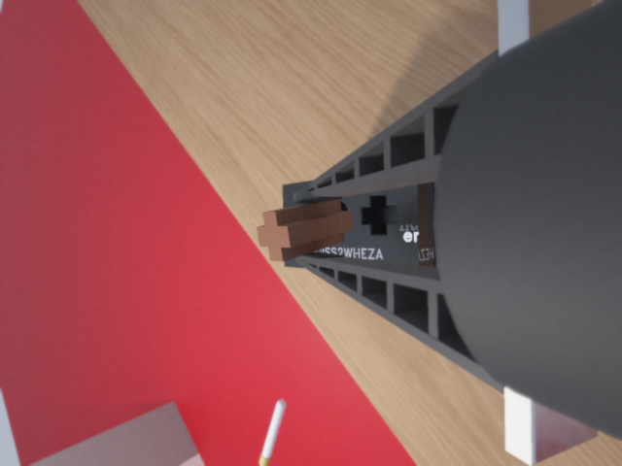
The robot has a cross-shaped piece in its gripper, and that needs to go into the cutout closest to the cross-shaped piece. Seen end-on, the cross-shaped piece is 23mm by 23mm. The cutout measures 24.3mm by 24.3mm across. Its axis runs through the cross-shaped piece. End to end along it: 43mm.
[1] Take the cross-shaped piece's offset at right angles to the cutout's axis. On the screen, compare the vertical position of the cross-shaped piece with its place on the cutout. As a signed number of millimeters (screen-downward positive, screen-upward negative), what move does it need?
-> -3.4 mm
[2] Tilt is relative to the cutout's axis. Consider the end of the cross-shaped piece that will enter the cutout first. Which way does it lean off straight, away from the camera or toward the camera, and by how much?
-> Toward the camera, 3°
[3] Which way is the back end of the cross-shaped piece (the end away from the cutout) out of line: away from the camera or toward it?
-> Away from the camera
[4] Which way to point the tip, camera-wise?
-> Away from the camera.
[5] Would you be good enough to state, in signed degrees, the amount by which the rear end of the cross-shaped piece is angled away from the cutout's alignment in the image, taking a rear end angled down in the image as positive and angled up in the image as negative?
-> +10°
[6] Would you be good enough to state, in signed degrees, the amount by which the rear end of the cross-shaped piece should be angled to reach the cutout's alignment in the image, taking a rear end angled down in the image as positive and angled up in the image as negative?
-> -10°
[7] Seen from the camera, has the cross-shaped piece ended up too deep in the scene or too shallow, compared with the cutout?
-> Too deep
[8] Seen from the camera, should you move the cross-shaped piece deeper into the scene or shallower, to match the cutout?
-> Shallower
